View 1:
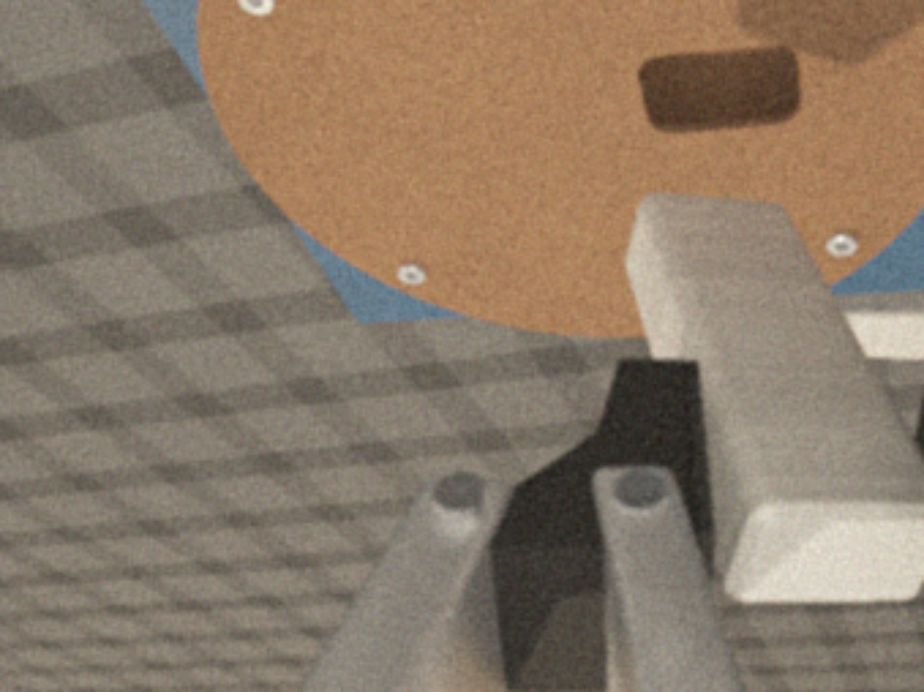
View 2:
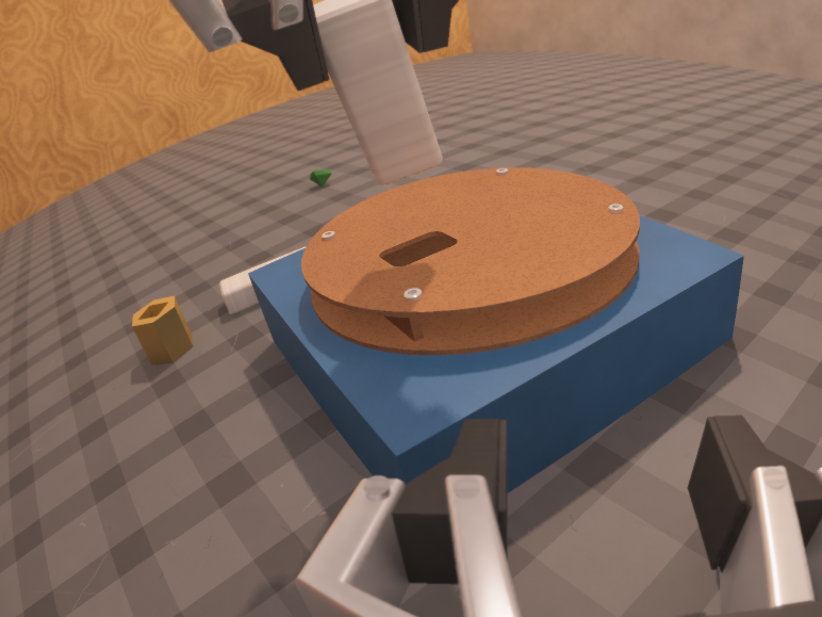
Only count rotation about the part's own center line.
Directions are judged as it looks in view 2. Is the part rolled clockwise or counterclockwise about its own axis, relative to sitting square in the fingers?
Clockwise
